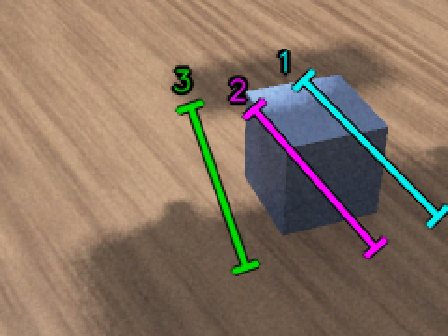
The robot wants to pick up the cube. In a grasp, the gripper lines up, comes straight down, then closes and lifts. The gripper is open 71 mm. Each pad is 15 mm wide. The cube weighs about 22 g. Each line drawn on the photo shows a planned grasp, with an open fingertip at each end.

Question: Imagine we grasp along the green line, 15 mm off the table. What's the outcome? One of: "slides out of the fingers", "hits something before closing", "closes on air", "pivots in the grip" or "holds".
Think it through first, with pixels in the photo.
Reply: Open fingertips: (190, 106) and (245, 267)
Way in: clear.
Between the pads: nothing. They close 5 mm to the side of it.
Answer: closes on air
